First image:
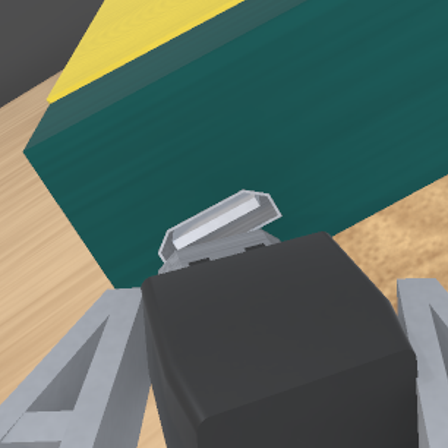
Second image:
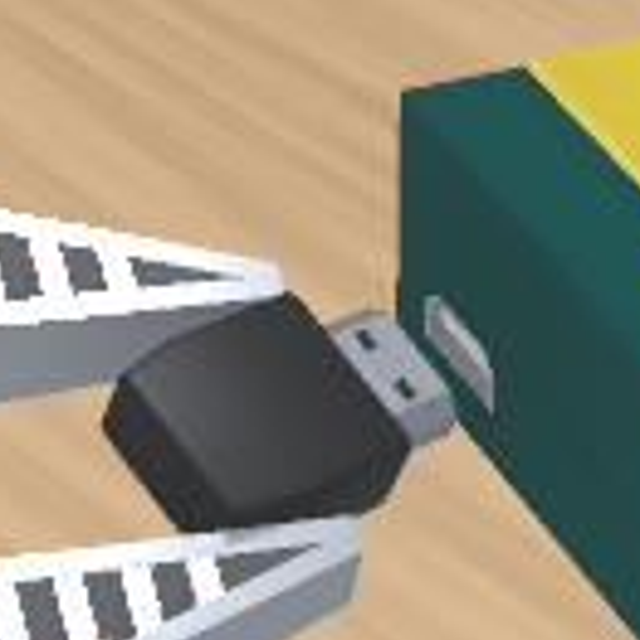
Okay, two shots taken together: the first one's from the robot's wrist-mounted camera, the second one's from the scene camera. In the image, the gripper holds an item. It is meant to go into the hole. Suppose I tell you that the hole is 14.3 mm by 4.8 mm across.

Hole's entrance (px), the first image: (216, 227)
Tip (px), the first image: (220, 257)
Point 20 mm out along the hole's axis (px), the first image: (214, 358)
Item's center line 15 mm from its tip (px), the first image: (259, 332)
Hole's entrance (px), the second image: (459, 346)
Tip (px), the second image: (413, 364)
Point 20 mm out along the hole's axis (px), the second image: (259, 390)
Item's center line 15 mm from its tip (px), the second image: (288, 418)
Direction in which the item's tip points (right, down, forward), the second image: [0.73, -0.40, 0.56]
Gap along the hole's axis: 5 mm
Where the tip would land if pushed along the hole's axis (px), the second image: (459, 354)
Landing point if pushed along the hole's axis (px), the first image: (220, 232)
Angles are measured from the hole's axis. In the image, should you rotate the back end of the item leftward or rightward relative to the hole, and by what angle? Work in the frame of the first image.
Leftward, 14°
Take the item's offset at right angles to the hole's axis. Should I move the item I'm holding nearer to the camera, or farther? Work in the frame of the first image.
I should move it nearer.
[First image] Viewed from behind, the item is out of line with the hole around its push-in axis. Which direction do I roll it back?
Counterclockwise
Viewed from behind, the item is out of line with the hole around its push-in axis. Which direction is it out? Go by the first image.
Clockwise
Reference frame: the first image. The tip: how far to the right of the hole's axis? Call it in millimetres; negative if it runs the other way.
0
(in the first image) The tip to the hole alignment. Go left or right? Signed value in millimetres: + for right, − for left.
0
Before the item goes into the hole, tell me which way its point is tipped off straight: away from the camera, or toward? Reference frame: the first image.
Away
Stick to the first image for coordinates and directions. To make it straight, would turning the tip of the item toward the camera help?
Yes
